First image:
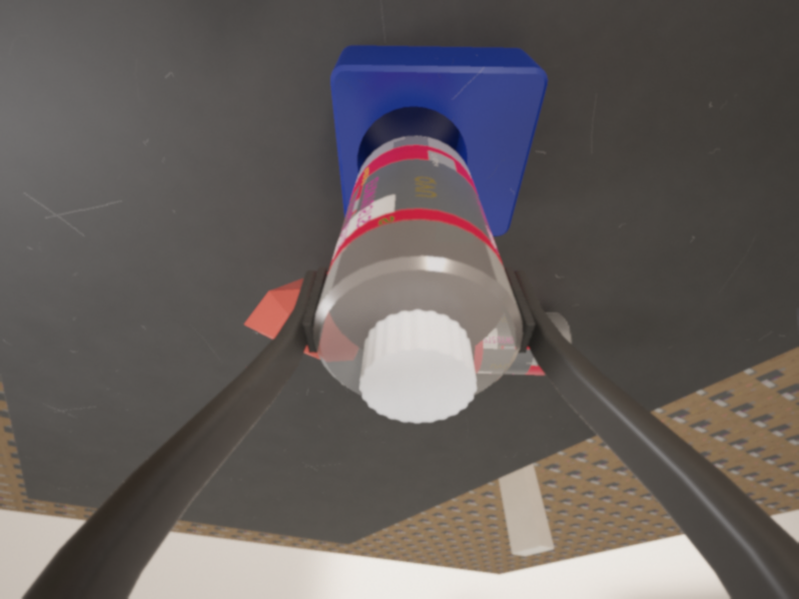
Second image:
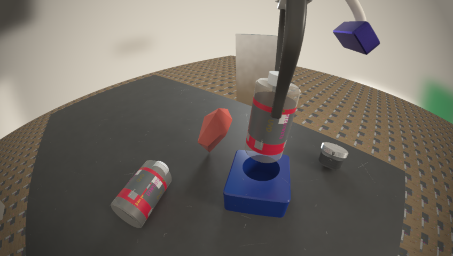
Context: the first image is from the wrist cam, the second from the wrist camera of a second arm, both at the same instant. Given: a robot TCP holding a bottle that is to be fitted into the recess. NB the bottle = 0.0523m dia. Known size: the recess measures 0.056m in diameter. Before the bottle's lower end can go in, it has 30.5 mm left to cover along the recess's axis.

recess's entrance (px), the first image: (412, 165)
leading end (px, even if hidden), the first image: (413, 196)
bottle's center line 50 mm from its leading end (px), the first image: (415, 254)
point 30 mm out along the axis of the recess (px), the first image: (413, 195)
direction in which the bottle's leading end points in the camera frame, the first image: [0.02, -0.62, 0.78]
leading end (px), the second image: (263, 151)
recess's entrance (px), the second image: (261, 167)
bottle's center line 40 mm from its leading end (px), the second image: (269, 126)
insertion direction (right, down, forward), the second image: [0.03, 0.85, 0.52]
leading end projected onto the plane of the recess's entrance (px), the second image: (261, 167)
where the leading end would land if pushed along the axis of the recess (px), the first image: (412, 165)
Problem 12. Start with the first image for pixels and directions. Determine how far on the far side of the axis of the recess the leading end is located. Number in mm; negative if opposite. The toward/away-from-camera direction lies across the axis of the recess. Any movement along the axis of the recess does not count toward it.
0.0
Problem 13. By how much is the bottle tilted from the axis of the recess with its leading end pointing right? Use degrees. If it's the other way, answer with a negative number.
+0.8
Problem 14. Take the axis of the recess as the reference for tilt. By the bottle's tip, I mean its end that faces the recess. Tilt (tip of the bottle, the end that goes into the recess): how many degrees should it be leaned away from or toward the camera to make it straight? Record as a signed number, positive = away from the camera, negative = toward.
-6.6°
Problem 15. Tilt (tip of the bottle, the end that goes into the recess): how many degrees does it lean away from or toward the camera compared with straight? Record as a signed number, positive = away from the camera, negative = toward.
6.6°
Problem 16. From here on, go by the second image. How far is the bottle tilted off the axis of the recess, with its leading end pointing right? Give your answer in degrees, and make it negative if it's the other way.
-6.5
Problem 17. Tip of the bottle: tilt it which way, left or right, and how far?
6.5° to the right
